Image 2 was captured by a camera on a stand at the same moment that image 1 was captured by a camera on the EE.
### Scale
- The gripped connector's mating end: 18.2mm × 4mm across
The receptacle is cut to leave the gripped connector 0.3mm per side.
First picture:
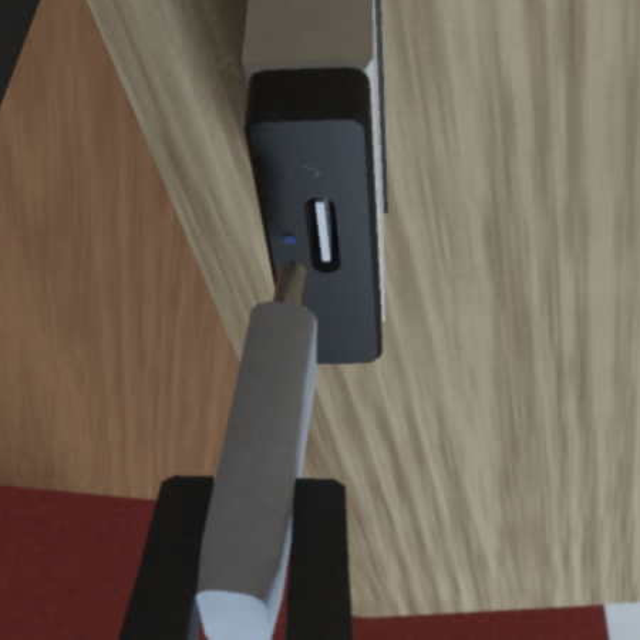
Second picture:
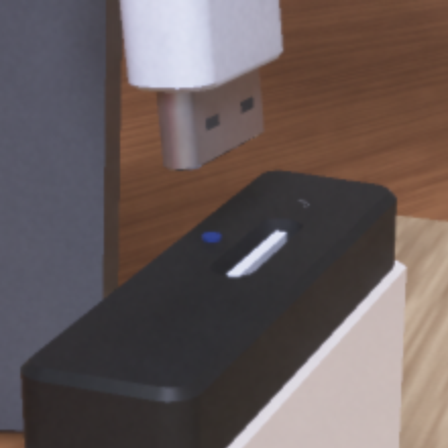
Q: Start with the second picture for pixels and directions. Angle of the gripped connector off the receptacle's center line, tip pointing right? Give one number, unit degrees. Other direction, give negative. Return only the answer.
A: +5
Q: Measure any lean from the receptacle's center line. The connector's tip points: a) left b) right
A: b
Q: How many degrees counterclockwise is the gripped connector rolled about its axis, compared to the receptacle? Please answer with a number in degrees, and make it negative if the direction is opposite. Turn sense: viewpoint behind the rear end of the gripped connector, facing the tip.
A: -4
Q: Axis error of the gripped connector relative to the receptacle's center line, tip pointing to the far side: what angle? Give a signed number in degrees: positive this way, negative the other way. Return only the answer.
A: -4
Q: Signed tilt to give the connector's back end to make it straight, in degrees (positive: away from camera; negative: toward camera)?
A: -4°
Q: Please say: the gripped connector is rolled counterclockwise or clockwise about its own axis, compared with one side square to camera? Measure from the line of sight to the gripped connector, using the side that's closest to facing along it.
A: Clockwise
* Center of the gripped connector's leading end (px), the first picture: [293, 297]
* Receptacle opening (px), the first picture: [323, 237]
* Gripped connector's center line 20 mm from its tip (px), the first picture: [272, 416]
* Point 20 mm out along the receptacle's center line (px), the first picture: [319, 349]
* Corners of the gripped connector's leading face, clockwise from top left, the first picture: [278, 259], [306, 262], [307, 332], [281, 329]
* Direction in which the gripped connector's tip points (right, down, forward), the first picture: [0.12, -0.78, 0.62]
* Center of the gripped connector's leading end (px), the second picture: [215, 149]
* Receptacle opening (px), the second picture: [257, 246]
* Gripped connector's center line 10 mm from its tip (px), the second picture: [206, 51]
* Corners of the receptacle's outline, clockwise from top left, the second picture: [203, 271], [267, 216], [308, 222], [246, 277]
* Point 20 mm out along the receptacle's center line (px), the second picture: [258, 58]
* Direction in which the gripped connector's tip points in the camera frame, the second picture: [0.02, 0.92, 0.40]
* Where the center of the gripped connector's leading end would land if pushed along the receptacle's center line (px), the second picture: [216, 243]
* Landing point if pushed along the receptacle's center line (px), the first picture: [296, 242]
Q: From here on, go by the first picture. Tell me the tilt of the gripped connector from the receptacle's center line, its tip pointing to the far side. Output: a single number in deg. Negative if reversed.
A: +1
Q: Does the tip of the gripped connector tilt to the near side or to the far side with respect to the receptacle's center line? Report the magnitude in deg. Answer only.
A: 1° to the far side
